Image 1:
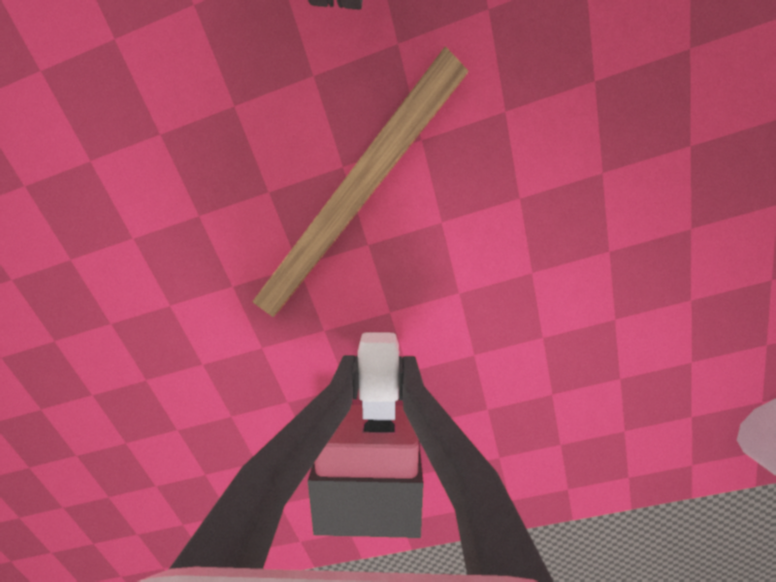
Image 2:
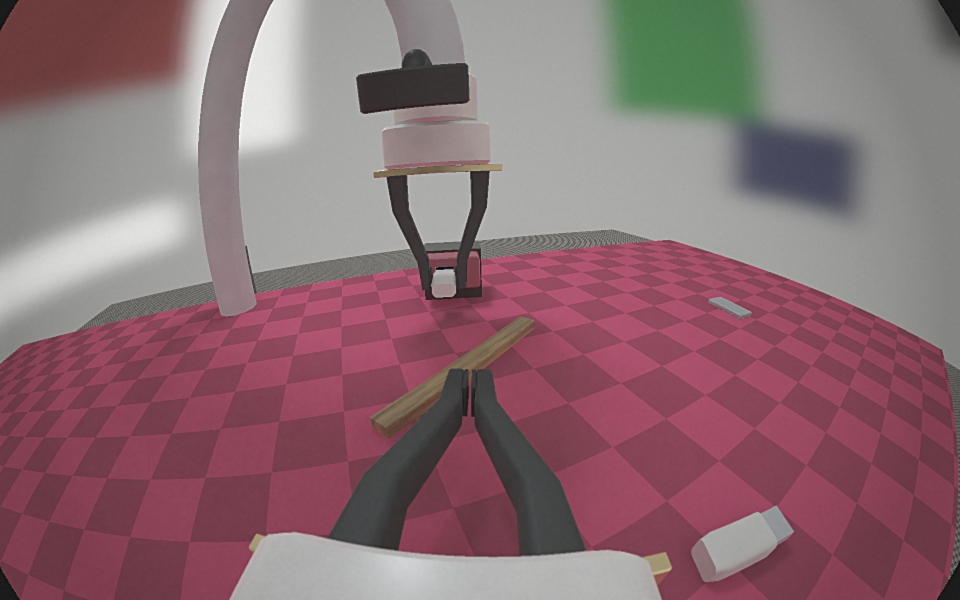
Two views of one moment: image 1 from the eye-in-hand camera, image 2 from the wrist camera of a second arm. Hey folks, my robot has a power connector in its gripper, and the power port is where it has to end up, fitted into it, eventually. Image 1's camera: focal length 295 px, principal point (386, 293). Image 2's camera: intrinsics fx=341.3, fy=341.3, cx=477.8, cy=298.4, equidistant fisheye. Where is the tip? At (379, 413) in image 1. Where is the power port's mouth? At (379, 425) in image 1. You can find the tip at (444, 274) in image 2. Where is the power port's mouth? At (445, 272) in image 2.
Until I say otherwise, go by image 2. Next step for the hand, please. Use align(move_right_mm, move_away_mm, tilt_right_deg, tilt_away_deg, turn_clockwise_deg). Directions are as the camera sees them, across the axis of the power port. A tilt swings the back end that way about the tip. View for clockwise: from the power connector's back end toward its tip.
align(0.0, -0.1, 0, 0, 0)
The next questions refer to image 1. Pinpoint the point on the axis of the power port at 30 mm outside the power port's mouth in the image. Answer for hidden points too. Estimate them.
(379, 379)
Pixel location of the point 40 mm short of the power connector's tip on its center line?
(378, 348)
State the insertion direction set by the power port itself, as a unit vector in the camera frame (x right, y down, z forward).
[0.00, 0.95, 0.30]
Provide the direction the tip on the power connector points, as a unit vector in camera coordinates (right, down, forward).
[0.00, 0.95, 0.30]
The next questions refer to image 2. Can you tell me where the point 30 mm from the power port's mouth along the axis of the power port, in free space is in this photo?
(444, 281)
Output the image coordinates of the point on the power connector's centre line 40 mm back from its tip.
(443, 288)
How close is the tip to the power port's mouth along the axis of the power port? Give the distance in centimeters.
0.8 cm
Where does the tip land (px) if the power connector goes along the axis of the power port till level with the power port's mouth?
(445, 272)
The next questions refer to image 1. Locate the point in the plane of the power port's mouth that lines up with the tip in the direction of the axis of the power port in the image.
(379, 425)
